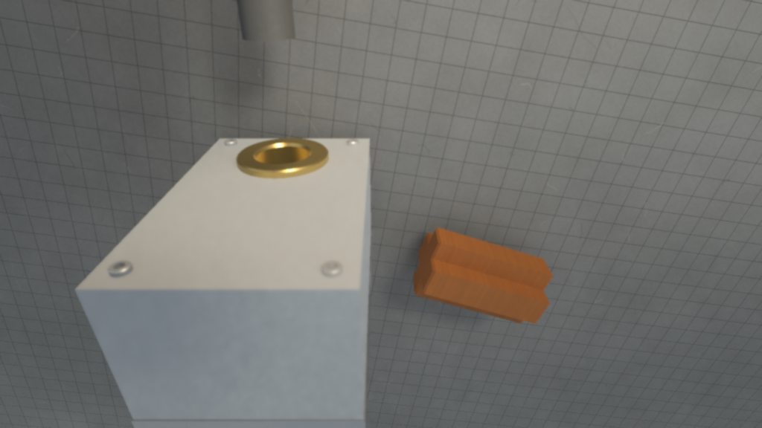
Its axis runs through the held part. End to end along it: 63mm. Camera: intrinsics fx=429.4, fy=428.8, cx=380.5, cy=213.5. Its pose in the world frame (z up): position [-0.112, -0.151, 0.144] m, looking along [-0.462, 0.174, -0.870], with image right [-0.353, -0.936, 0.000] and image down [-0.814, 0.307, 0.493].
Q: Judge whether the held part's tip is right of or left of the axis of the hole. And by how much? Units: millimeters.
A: 0.0 mm
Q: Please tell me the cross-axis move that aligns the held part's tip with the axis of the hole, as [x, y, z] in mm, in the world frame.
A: [0.0, 0.0, 0.0]
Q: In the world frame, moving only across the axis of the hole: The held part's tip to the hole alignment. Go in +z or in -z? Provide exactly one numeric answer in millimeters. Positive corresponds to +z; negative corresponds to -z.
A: 0.0
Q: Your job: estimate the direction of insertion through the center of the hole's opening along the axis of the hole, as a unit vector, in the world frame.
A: [-0.94, 0.35, 0.00]
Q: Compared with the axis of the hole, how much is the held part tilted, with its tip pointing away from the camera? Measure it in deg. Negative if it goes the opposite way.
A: 0
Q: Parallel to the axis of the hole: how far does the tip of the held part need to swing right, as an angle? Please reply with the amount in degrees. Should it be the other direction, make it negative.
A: 0
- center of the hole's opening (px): [282, 152]
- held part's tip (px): [269, 37]
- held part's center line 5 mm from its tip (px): [266, 16]
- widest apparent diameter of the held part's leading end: 53 px
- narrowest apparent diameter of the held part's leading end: 7 px
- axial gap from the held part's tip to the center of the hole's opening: 32.5 mm
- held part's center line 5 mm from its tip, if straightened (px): [266, 16]
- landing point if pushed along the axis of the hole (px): [283, 153]
